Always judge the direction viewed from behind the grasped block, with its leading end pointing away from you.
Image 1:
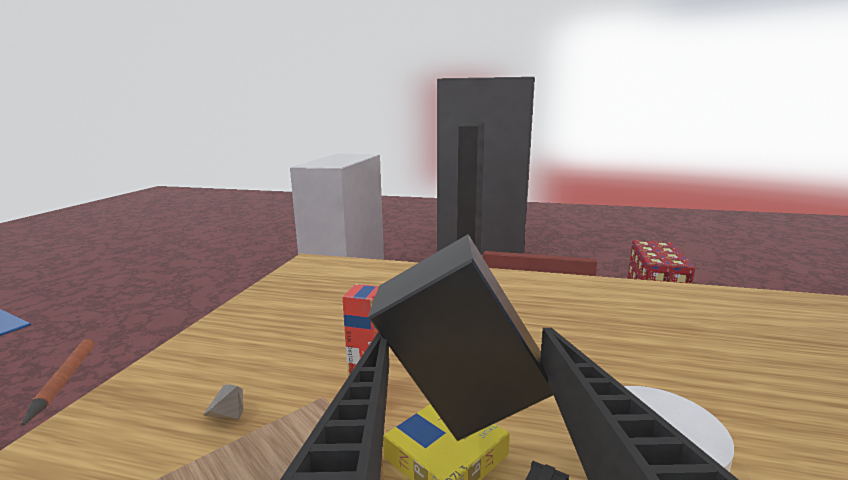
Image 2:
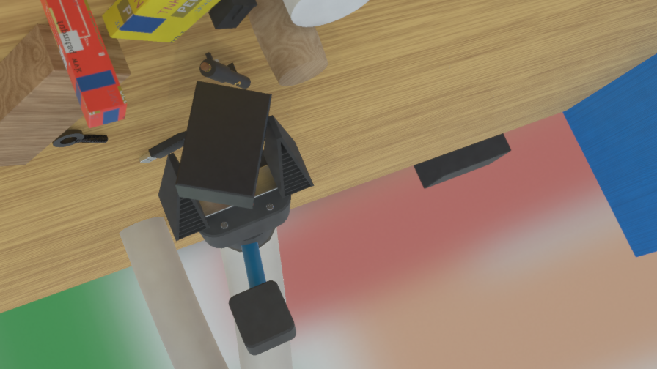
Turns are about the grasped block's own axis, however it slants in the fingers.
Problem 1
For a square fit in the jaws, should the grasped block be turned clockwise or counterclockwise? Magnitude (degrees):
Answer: clockwise, 32°
